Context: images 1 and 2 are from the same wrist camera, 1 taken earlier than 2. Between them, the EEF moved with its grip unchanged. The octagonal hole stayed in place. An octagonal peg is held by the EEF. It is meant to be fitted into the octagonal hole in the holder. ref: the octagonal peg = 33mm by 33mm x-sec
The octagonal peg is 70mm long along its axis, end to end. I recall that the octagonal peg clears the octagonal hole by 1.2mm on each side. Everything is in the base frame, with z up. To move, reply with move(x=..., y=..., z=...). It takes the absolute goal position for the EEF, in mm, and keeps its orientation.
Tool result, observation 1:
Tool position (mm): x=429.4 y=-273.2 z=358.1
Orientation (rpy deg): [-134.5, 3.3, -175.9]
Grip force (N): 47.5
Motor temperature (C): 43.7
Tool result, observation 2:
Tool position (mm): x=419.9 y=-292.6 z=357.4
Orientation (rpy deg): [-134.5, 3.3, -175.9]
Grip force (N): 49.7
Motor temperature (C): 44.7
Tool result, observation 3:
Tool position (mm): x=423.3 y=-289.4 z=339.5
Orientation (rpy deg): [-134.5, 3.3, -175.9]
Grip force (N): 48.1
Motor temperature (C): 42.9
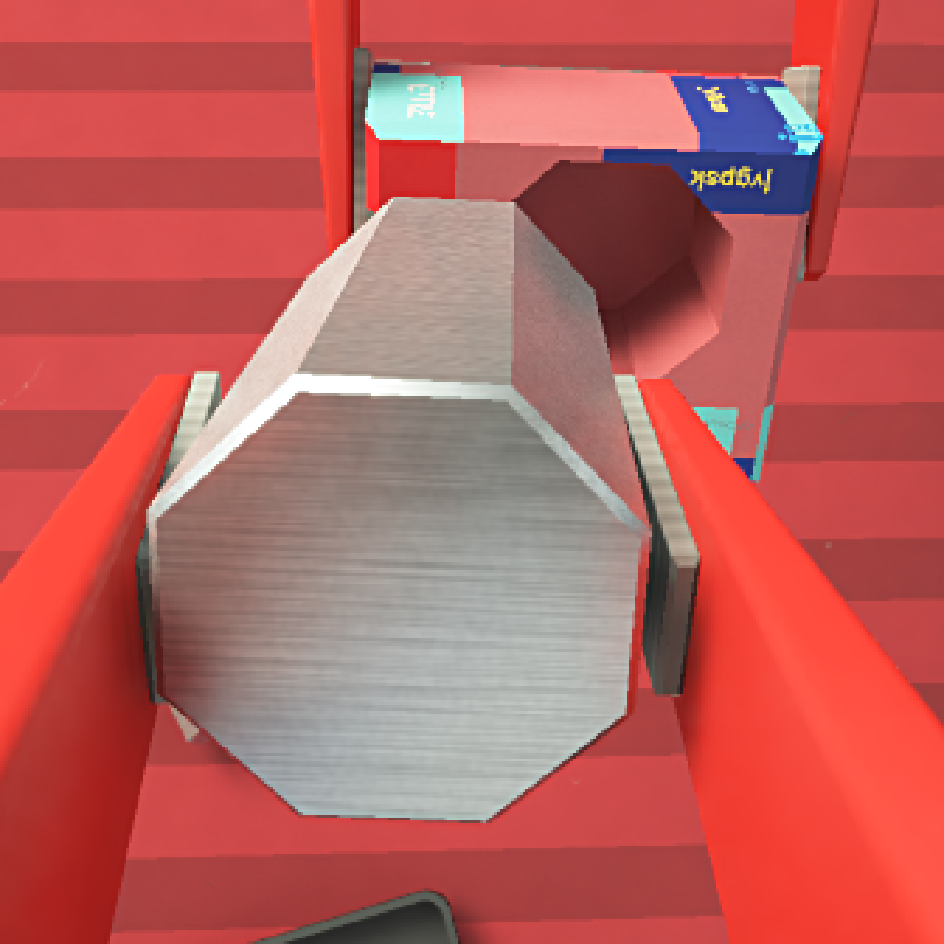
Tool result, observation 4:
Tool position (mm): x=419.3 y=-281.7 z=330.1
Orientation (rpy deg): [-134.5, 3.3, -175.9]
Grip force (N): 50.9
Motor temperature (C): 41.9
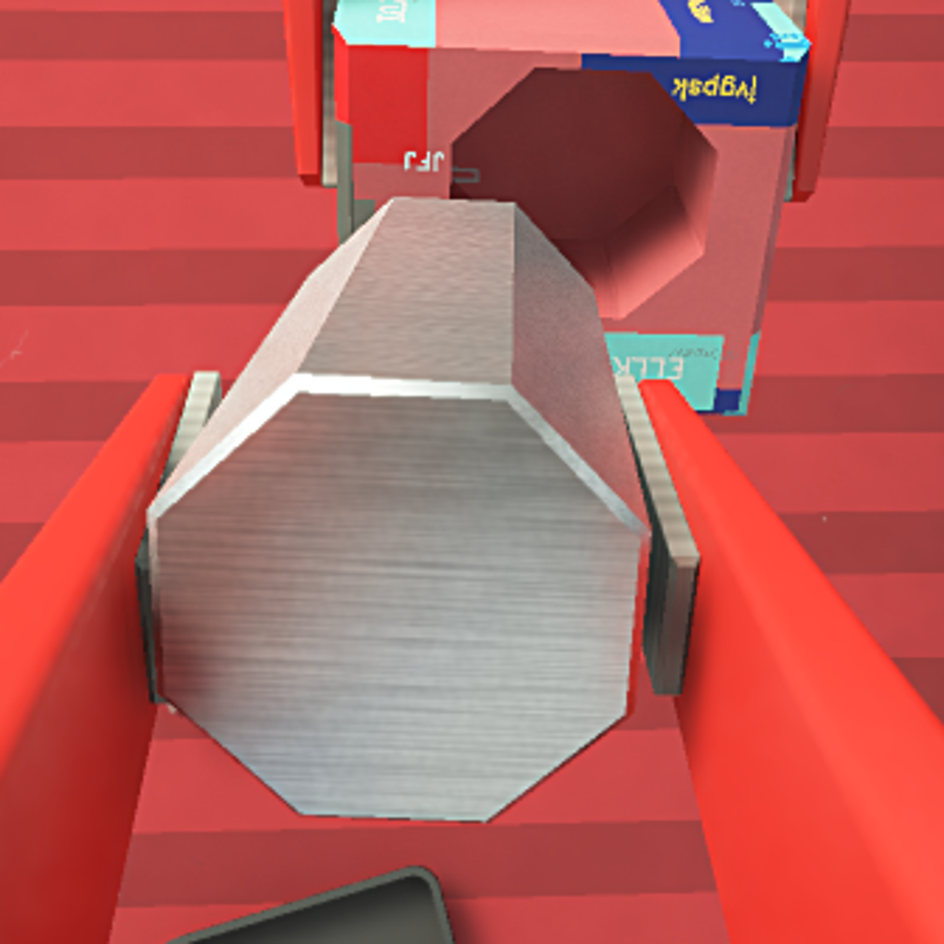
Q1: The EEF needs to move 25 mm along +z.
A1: move(x=419.3, y=-281.7, z=355.1)
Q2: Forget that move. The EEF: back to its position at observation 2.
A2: move(x=419.9, y=-292.6, z=357.4)
